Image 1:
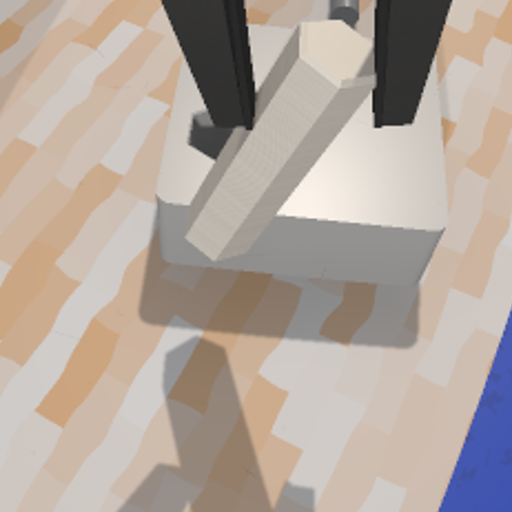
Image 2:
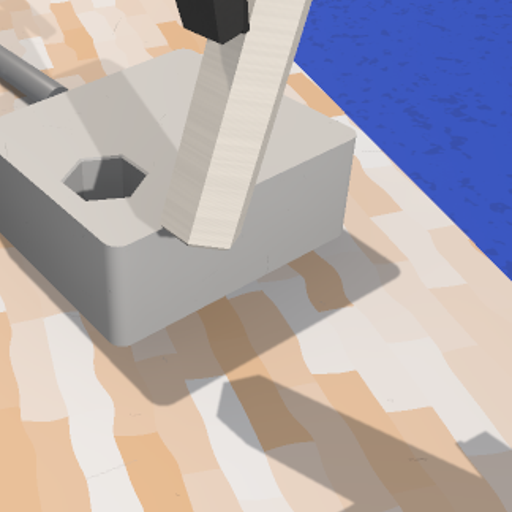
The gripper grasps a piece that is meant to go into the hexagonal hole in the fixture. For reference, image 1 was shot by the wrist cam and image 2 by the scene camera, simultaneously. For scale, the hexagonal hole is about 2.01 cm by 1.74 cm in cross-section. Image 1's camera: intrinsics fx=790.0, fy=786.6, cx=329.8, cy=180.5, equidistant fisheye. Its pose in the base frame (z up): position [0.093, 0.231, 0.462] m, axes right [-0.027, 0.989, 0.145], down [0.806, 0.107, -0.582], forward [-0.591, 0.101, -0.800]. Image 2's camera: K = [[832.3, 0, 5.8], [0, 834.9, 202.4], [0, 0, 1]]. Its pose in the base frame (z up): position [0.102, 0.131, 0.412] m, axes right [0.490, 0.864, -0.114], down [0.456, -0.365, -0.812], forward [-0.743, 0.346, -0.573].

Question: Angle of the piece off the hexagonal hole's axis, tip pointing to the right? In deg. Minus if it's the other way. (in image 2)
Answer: -14

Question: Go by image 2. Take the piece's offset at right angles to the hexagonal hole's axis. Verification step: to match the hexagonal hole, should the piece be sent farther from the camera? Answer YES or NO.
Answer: YES

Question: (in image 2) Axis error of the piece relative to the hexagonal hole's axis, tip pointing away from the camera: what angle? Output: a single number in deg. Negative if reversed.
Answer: -11

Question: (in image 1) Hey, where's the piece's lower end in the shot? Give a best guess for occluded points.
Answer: (215, 231)

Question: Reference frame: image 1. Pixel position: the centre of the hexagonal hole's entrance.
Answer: (223, 131)

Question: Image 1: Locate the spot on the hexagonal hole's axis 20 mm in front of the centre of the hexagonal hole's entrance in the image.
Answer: (227, 80)

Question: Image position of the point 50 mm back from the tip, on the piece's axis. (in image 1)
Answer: (301, 105)

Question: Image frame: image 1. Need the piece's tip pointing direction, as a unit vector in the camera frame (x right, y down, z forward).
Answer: [-0.44, 0.53, 0.73]

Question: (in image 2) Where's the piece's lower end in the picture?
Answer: (198, 233)

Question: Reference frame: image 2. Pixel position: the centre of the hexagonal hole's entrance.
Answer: (104, 177)

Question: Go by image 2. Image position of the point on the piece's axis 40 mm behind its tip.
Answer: (250, 49)

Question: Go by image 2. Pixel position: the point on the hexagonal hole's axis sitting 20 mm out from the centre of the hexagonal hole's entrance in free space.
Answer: (100, 103)

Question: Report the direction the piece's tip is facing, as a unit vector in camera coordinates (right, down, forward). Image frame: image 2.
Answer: [-0.15, 0.89, 0.43]

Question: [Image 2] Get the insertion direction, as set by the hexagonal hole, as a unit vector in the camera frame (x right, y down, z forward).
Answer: [0.11, 0.81, 0.57]

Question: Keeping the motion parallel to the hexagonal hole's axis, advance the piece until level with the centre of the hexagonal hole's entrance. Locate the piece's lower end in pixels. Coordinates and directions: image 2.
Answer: (198, 241)

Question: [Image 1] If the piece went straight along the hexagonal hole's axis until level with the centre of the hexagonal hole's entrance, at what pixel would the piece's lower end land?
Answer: (215, 236)
